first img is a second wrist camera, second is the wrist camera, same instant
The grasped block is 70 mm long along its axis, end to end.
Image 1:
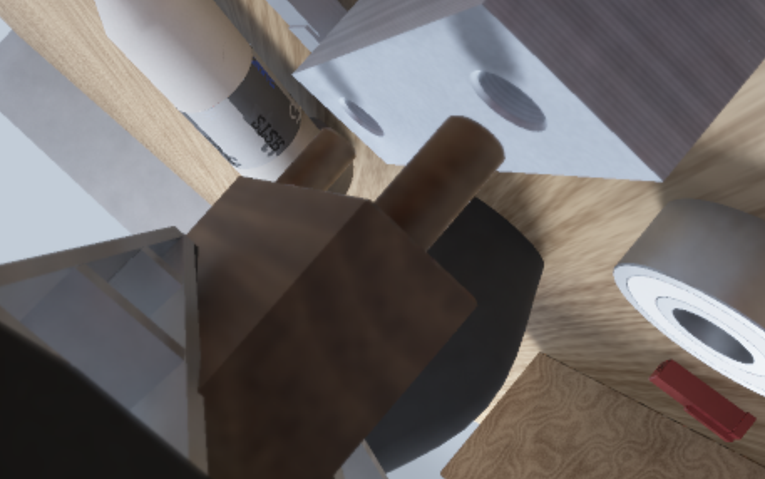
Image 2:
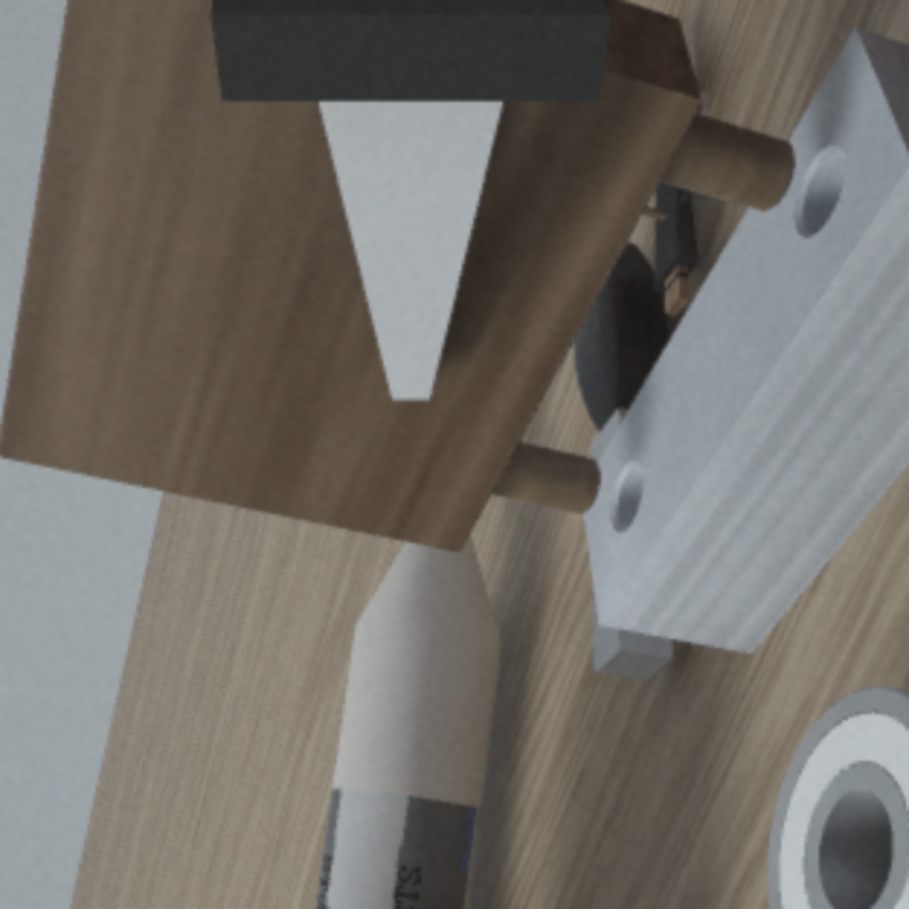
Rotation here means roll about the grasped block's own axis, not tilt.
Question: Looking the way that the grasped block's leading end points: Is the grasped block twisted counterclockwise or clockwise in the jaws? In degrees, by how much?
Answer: Counterclockwise, 6°
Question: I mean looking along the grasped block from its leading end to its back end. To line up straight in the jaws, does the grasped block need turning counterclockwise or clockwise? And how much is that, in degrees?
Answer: Counterclockwise, 6°
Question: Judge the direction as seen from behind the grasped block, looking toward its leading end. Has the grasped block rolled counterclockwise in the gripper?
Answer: Yes
